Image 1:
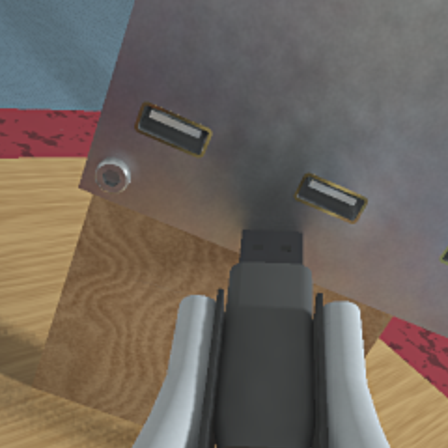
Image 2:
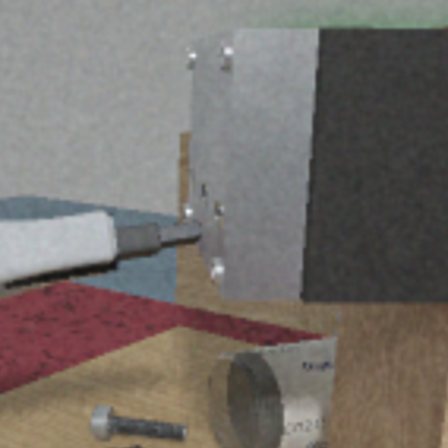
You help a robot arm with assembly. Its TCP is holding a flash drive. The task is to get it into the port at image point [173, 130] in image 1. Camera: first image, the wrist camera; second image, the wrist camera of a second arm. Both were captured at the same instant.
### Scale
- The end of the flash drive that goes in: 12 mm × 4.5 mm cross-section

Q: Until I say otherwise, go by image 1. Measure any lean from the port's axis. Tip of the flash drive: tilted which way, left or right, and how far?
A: 1.7° to the left

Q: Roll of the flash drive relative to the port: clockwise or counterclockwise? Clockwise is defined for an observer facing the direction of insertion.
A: Counterclockwise

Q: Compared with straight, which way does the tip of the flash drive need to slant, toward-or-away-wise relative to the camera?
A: Away from the camera

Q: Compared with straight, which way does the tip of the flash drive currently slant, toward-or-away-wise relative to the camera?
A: Toward the camera

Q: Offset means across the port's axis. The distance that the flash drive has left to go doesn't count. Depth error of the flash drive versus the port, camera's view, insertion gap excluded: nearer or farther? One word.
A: farther

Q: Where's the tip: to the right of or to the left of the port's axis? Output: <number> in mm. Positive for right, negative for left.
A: 22.2

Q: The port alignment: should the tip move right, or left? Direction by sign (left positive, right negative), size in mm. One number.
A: 22.2
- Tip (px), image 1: (272, 239)
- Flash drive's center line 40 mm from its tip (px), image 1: (265, 393)
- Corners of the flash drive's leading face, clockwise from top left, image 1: (242, 229), (303, 231), (302, 249), (241, 247)
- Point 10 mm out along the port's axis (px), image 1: (165, 149)
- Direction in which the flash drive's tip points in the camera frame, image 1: [0.06, -0.70, 0.71]
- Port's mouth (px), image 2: (192, 178)
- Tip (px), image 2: (198, 232)
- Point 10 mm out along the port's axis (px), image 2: (161, 178)
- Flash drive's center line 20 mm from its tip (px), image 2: (130, 243)
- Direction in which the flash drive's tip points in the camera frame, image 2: [0.98, -0.17, 0.07]
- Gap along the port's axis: 0.5 mm
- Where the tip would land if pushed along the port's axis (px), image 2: (200, 232)
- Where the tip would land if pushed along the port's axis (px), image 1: (272, 238)

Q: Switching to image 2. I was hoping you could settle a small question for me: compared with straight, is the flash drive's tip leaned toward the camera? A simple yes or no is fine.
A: No

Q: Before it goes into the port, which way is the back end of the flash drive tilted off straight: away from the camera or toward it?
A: The back end is tilted 2.2° toward the camera.

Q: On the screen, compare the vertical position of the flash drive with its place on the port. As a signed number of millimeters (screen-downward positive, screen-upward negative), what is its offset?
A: +16.1 mm

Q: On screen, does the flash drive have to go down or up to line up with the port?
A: Up
